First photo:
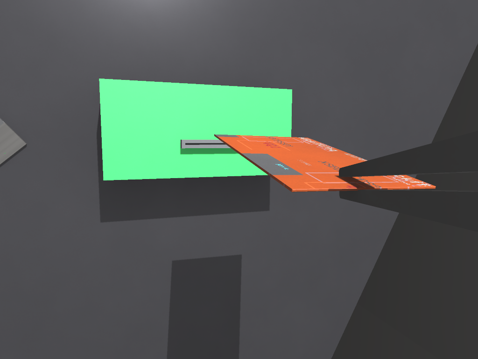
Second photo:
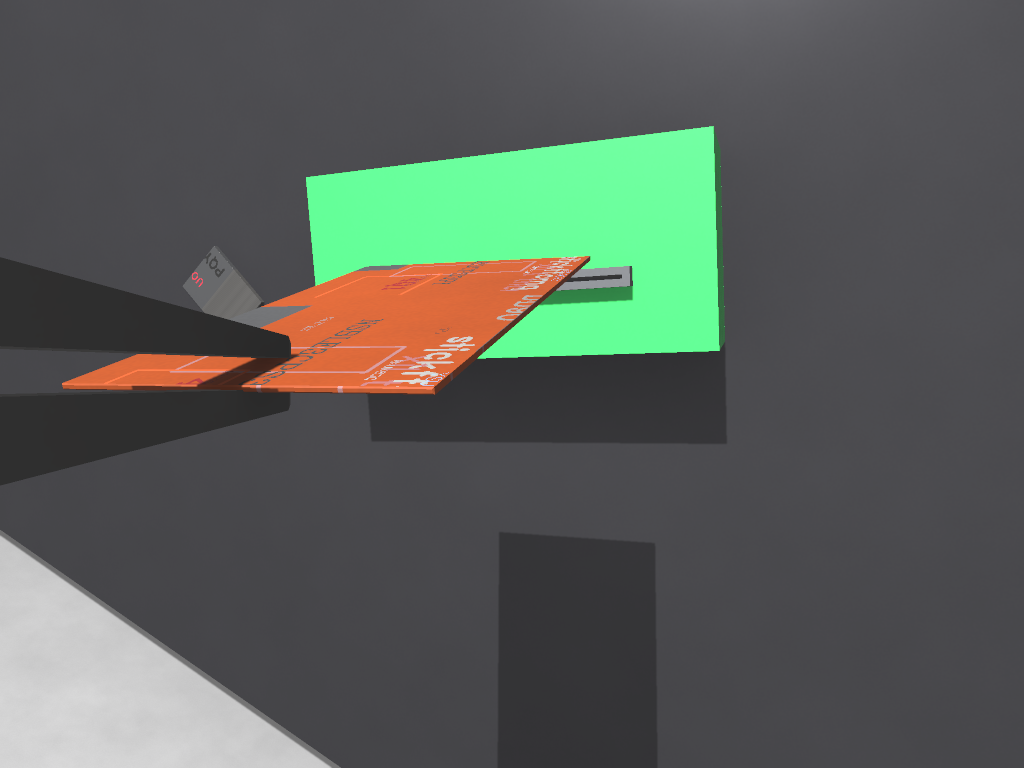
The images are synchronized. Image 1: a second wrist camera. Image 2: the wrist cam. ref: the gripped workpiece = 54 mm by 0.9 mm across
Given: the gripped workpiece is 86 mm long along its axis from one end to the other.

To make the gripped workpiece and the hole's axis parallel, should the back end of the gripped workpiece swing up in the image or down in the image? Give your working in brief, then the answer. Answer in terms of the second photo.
Tip at (473, 263)
50 mm back along its center line: (369, 317)
If it were straight, that would be at (361, 256)
The difference has a component of 60.5 px down in the image
At about 6.15 px/mm, that's 60.5 / 6.15 = 9.8 mm
Its back end leans asin(9.8 / 50) = 11° that way, so its tip points up in the image
So: up
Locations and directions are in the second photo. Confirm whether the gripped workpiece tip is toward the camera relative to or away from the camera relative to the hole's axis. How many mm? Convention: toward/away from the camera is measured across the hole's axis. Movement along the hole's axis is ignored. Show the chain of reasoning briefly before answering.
The second photo: tip at (473, 263), hole at (532, 282)
The first photo: tip at (263, 136), hole at (224, 143)
Let g be the gap along the axis, d the offset away from the second photo's camera, and s the offset downward in the second photo
s ≈ -4.5 mm
In the second photo it looks 13.4 mm out along the axis: 0.29 g + 0.96 d + 0.03 s = 13.4
In the first photo it looks 20.5 mm out along the axis: 0.29 g - 0.96 d - 0.06 s = 20.5
Solving: g = 58.2 mm, d = -3.5 mm
So: toward, 3.5 mm
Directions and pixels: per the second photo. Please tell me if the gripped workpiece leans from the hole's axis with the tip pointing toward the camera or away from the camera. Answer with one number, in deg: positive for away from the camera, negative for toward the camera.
1
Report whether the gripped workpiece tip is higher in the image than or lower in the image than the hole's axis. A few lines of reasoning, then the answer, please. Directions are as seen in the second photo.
Tip at (473, 263), hole at (532, 282)
Gap along the axis ≈ 58.6 mm
Pushed straight in, it lands at (544, 267)
Its miss has a component of 14.9 px up in the image
Scale that way ≈ 3.35 px/mm
Offset = 14.9 / 3.35 = 4.4 mm
So: higher
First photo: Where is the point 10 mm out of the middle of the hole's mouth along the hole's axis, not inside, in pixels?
(228, 143)
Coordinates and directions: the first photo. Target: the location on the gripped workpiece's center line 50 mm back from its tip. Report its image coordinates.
(310, 160)
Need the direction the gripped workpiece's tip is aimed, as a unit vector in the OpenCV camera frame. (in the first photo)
[-0.32, -0.30, 0.90]
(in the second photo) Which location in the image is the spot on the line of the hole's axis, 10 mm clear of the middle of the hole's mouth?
(522, 282)
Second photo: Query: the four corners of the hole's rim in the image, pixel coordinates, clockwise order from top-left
(453, 285), (618, 274), (618, 278), (453, 289)
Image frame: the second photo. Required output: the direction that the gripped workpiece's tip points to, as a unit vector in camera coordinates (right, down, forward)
[0.30, -0.32, 0.90]
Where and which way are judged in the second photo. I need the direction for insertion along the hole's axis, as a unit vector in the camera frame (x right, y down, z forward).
[0.32, -0.13, 0.94]
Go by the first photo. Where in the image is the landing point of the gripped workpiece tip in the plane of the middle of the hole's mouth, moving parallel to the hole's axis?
(229, 137)
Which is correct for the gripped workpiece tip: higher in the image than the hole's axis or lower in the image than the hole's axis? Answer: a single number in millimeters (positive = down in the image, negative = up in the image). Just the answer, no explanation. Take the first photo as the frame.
-4.1
